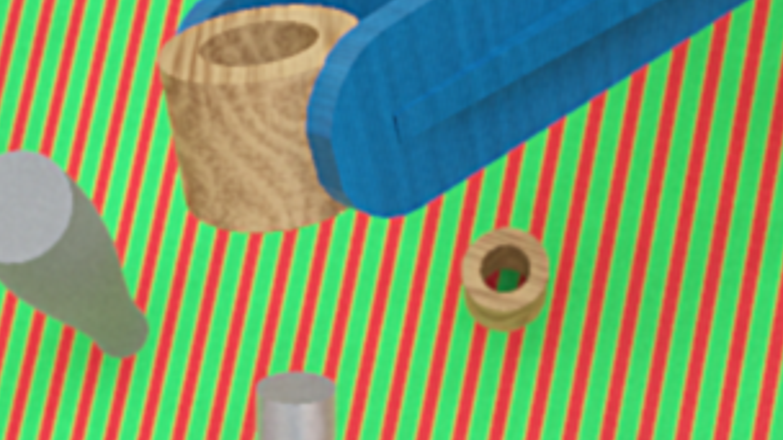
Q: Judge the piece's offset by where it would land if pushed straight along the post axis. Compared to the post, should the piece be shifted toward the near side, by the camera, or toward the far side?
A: Toward the near side, 10.7 mm.

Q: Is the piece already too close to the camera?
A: No

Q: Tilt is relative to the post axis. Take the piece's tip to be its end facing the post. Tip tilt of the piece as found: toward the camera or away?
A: As found, the tip is tilted 8° away from the camera.

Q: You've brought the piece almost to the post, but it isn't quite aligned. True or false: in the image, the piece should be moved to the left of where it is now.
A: False

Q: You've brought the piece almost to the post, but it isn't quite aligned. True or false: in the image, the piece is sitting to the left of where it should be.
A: True

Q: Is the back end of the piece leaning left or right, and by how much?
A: Left, 8°

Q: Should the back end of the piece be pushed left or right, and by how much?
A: Right, 8°

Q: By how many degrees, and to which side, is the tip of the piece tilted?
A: 8° to the right
